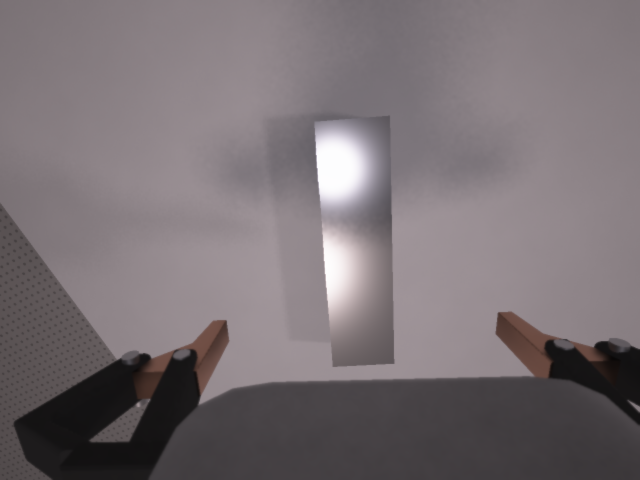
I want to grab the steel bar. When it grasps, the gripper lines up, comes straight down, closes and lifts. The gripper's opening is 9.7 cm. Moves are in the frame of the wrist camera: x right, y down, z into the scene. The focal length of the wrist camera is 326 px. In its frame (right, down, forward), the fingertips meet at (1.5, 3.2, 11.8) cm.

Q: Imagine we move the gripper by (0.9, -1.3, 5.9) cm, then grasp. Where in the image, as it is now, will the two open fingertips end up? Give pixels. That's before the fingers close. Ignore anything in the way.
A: (274, 277) and (453, 271)

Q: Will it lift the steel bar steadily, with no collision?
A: No

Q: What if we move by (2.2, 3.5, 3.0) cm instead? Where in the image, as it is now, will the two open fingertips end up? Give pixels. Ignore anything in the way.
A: (294, 388) and (509, 383)
